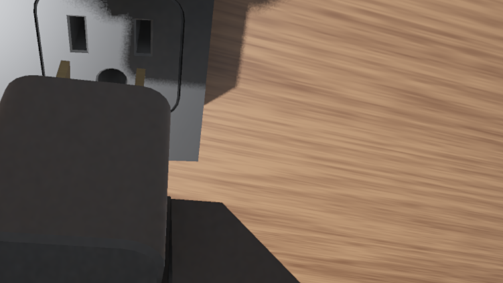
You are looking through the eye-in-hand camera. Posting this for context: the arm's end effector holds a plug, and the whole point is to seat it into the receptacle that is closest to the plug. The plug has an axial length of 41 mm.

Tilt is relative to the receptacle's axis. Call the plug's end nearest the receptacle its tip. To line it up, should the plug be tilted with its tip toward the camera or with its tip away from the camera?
Tilt it 4° with its tip away from the camera.
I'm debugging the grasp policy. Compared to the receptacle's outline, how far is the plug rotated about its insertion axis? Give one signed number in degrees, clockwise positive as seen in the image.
4°
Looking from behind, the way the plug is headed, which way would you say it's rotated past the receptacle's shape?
Clockwise.
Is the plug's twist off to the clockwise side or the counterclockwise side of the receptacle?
clockwise
